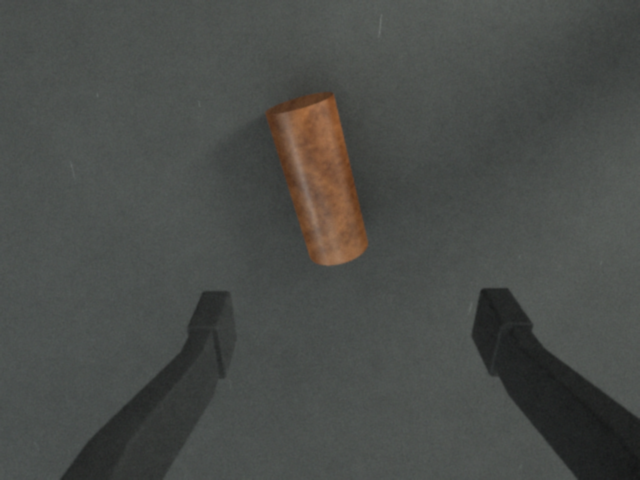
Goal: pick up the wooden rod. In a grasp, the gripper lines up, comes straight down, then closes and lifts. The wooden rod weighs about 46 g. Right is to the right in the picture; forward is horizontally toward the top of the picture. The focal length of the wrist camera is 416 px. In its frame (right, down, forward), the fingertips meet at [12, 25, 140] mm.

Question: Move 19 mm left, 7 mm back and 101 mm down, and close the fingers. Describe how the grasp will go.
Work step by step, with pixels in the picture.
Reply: Open fingertips: [235, 212] and [380, 210]
Their height above the table: 14 mm
Way in: clear.
The fingers overlap it by 21 mm from their tips.
Width at the pads: 36 mm
Once gripped, the pads press on it about 5° from head-on.
Weight: about 46 g
Center of mass: [320, 181], 19 mm horizontally from the middle of where it's gripped
The pads can hold that.
Answer: It's held firmly, and lifts cleanly.

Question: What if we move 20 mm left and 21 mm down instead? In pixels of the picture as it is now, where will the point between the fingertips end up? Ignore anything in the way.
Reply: [298, 281]

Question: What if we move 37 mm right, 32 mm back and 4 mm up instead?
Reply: [454, 391]
